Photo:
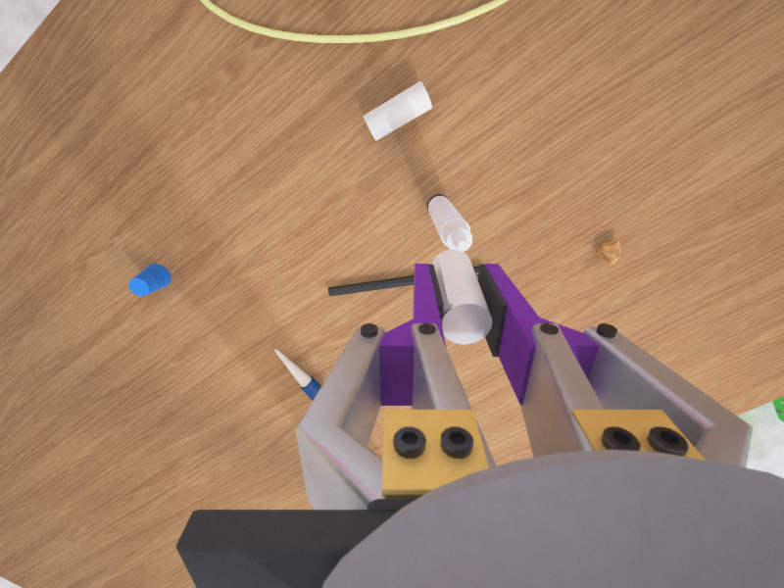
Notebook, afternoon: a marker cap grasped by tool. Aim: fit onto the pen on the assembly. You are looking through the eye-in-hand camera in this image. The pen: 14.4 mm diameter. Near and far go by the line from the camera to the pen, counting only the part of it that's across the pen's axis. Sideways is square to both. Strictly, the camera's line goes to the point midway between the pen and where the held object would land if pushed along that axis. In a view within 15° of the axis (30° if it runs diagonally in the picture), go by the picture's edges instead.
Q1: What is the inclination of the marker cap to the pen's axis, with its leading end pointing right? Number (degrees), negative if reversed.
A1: 4
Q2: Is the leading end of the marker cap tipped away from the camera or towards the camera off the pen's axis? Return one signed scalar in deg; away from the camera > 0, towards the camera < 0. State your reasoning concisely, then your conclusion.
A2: If it were straight, the marker cap would be seen about 22° from end-on
It's seen about 29° from end-on
Its tail end leans 29 - 22 = 7° away from the camera, so its leading end points towards the camera
=> -7
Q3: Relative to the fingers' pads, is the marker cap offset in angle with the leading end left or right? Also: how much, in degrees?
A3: right, 1°
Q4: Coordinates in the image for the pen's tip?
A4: [462, 245]
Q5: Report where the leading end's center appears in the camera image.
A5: [451, 267]
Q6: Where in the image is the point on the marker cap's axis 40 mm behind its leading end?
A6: [465, 322]
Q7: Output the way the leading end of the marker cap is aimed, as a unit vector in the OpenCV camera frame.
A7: [0.01, -0.53, 0.85]
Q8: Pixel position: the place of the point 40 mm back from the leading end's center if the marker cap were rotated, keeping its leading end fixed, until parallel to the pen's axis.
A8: [468, 308]
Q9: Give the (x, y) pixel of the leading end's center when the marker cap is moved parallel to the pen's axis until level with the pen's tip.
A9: [444, 252]
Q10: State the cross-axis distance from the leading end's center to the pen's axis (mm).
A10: 9.0 mm
